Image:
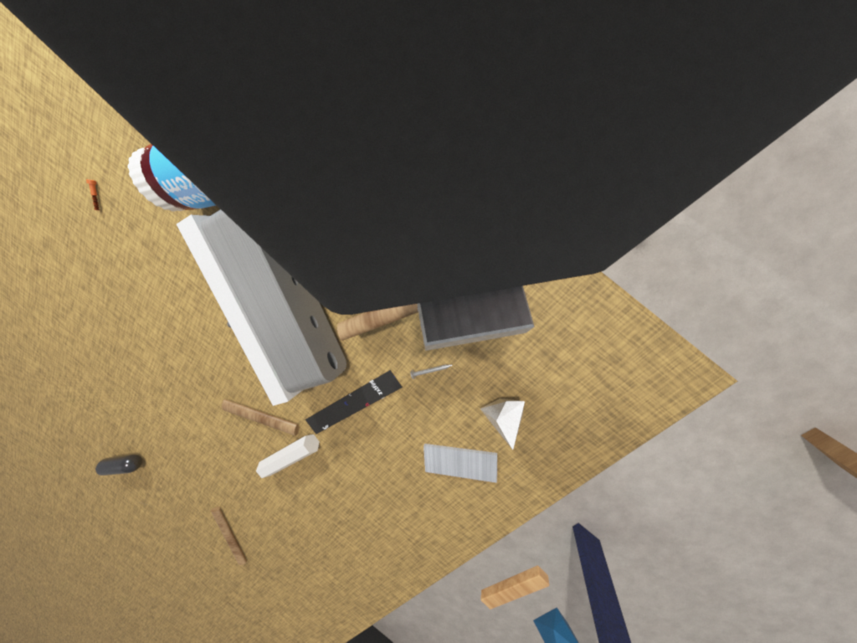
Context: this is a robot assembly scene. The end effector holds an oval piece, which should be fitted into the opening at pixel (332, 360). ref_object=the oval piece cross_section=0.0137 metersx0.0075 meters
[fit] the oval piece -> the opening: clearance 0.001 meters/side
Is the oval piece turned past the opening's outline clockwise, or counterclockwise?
clockwise

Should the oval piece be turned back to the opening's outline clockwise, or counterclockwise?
counterclockwise

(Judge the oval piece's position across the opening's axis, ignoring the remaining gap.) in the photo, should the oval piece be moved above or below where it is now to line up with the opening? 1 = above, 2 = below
2

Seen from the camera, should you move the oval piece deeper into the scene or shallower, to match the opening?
Deeper
